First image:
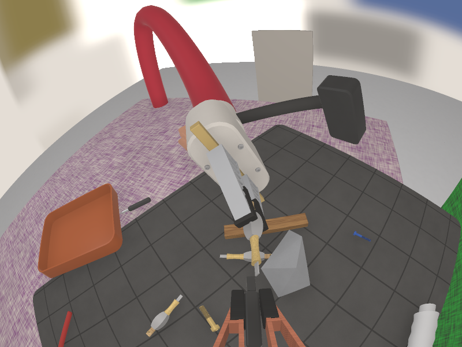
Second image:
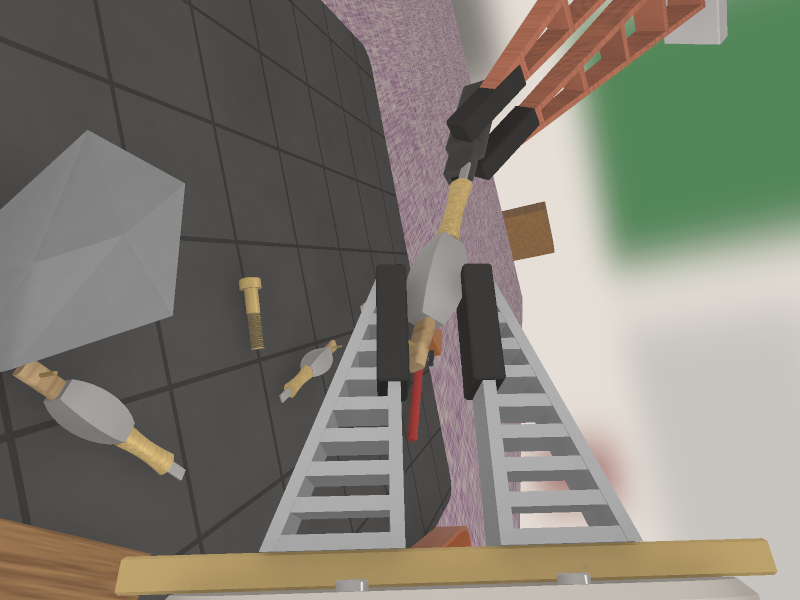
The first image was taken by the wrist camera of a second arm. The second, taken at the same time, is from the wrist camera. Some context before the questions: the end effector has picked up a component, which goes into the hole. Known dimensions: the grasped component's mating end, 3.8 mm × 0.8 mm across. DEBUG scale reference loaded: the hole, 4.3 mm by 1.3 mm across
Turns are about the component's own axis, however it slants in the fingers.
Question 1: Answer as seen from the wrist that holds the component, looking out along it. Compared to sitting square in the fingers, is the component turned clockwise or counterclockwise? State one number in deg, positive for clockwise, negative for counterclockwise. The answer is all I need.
32.5
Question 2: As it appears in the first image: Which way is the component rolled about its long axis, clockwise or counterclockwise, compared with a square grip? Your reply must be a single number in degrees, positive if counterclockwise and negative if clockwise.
32.5
